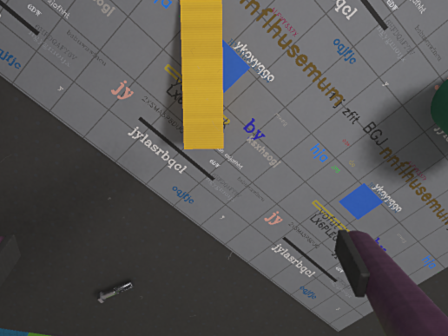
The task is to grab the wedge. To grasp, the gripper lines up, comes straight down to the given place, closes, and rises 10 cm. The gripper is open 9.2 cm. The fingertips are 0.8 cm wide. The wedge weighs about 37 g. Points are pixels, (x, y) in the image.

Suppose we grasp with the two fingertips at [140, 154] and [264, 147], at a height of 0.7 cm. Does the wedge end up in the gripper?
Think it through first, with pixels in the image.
Way in: clear.
Between the pads: nothing. They close 1.0 cm to the side of it.
Answer: No
